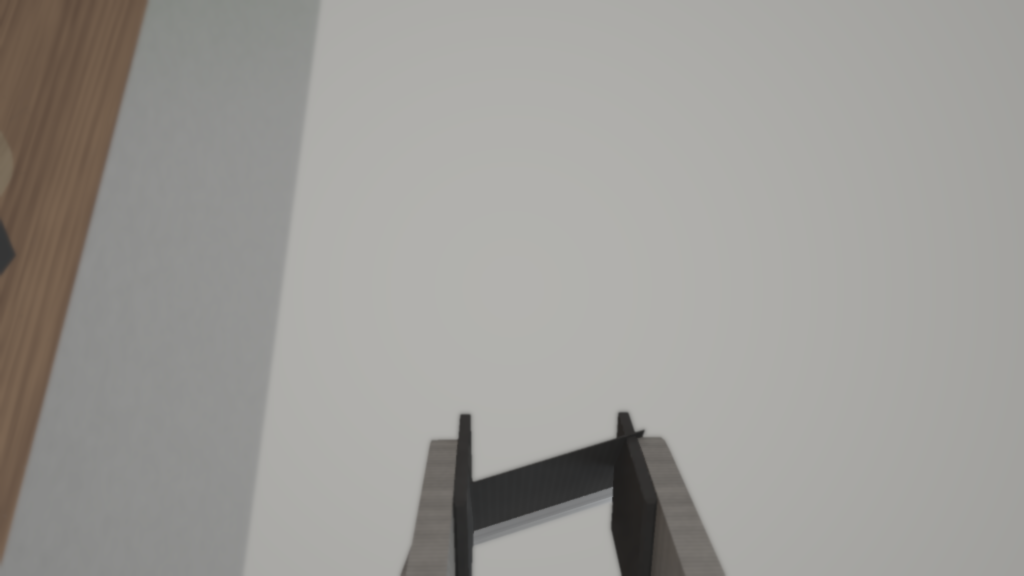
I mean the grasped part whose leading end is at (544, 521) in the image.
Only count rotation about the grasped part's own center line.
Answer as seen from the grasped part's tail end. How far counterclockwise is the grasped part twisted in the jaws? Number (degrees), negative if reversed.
16.6
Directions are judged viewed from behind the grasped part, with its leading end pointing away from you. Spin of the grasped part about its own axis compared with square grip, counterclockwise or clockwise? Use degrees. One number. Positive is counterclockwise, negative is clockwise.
16.6
